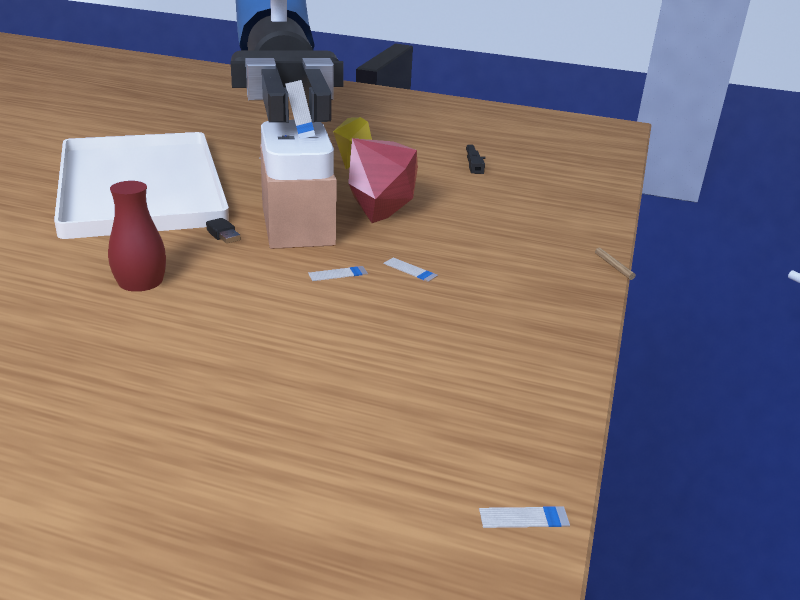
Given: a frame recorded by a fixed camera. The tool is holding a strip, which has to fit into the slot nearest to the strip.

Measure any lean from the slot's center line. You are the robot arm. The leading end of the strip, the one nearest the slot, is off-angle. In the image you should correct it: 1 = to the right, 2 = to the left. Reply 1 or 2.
2
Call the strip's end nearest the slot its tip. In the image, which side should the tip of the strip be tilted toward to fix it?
Left
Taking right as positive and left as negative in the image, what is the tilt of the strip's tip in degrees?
14°
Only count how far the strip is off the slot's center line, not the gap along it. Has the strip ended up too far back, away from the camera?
No
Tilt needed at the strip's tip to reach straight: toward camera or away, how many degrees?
Away, 11°
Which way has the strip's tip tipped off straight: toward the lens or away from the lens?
Toward the lens, by 11°.
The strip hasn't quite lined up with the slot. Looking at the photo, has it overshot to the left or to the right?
It has overshot to the left.
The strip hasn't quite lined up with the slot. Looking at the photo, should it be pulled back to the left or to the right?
It should be pulled back to the right.
